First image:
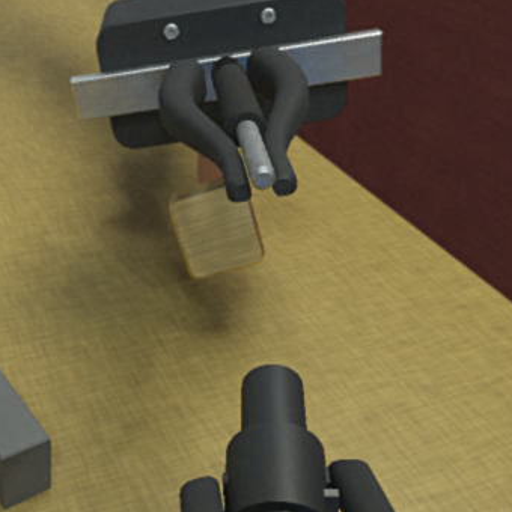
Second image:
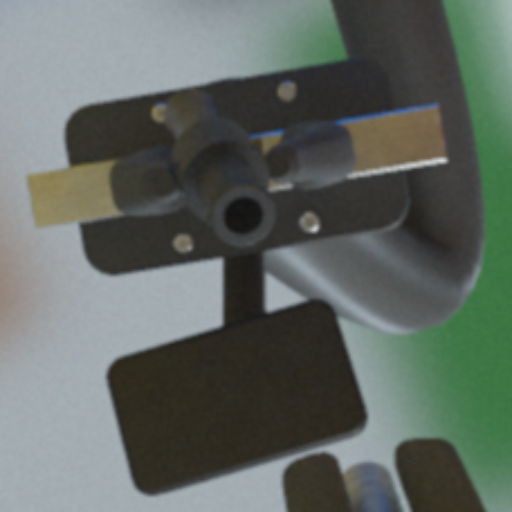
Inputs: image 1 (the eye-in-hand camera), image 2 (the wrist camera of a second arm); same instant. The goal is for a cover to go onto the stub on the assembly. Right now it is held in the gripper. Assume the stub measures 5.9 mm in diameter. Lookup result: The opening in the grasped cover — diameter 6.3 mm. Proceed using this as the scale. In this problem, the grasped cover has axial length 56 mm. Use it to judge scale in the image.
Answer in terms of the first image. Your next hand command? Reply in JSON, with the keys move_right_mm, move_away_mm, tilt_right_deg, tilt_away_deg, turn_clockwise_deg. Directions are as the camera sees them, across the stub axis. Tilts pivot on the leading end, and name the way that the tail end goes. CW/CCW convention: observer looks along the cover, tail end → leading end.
{"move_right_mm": 8.9, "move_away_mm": -9.3, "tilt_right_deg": 7, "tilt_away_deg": -4, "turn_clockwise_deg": 0}
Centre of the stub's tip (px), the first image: [263, 180]
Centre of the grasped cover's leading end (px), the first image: [272, 385]
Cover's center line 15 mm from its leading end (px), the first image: [274, 456]
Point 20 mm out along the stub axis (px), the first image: [276, 218]
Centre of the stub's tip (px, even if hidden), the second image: [364, 481]
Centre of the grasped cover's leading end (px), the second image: [243, 215]
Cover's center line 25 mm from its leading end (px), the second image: [216, 163]
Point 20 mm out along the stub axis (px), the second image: [336, 391]
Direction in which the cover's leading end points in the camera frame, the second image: [0.16, 0.33, -0.93]
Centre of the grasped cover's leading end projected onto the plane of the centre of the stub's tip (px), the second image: [280, 400]
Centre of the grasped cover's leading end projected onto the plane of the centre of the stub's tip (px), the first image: [236, 225]
